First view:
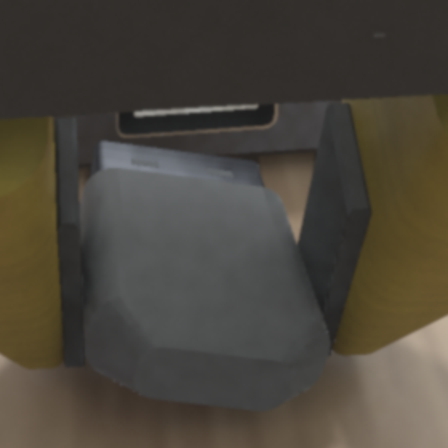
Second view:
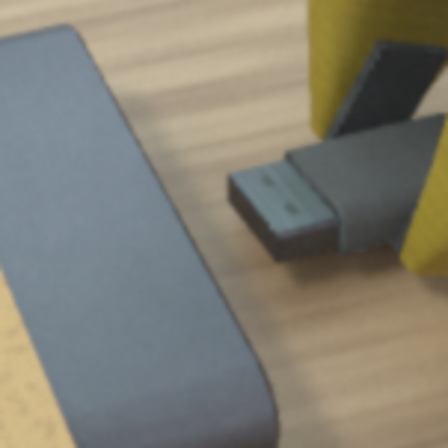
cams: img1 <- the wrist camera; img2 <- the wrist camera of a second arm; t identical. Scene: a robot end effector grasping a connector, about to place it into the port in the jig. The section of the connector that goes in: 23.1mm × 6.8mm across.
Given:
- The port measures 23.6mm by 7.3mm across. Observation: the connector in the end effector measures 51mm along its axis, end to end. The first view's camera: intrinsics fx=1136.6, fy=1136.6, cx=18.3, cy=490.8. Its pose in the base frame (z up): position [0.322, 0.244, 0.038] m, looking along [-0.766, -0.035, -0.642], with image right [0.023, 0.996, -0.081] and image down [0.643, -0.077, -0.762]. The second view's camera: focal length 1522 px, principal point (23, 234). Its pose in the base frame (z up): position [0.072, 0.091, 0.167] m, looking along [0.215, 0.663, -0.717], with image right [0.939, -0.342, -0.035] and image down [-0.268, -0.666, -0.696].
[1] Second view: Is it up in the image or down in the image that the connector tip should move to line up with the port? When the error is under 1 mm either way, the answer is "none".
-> up
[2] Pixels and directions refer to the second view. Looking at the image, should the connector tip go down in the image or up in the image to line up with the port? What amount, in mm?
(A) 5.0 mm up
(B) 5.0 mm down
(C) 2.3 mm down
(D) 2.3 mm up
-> A
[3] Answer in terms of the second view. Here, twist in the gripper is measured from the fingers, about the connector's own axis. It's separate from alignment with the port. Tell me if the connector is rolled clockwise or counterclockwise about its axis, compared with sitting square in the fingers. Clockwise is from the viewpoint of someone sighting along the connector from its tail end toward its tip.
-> clockwise
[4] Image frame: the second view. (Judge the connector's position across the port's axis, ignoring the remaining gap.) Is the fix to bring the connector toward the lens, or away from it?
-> Away from the lens, 1.8 mm.
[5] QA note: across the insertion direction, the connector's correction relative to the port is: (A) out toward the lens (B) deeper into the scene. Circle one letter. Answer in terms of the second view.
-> B
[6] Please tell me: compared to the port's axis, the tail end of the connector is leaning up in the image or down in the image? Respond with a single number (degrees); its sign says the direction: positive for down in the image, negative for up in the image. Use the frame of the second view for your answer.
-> 0
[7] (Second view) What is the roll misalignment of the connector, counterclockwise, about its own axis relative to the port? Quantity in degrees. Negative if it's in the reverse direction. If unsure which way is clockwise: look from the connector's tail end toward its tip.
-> -12
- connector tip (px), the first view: (173, 173)
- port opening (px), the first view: (196, 107)
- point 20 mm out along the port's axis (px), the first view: (210, 163)
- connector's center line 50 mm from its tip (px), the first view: (212, 375)
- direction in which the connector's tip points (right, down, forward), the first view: [0.02, -0.65, 0.76]
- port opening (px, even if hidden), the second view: (149, 215)
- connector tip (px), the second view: (250, 217)
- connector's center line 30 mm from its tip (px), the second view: (399, 179)
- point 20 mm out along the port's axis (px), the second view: (251, 189)
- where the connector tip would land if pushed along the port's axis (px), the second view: (158, 241)
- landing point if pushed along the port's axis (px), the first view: (163, 122)
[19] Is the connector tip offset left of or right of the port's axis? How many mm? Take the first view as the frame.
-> left, 5.3 mm
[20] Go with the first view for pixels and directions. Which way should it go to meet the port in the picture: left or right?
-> Right
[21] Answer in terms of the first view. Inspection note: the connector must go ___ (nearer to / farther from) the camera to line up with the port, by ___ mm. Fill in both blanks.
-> Nearer to, 0.9 mm
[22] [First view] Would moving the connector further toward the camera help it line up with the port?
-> Yes
